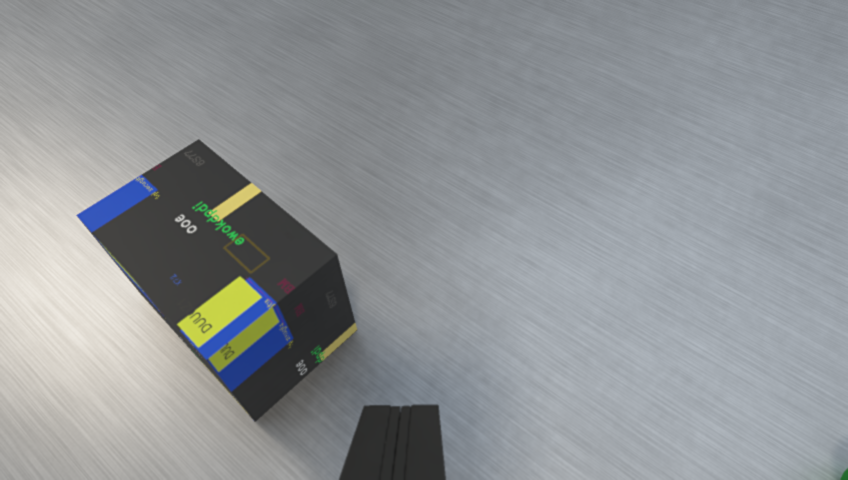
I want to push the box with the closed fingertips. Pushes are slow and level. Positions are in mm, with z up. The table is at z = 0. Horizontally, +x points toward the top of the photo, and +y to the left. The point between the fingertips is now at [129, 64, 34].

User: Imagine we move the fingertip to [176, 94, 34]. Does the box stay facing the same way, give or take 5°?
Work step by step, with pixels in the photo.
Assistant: The push goes from [402, 437] to [307, 279].
In the photo, it goes mostly up.
The center of mass is at [226, 276]. Projected to the push's height, it's at [214, 256].
The push's line passes right of the center of mass.
Pushing up, right of the center of mass, turns it counterclockwise.
Answer: No
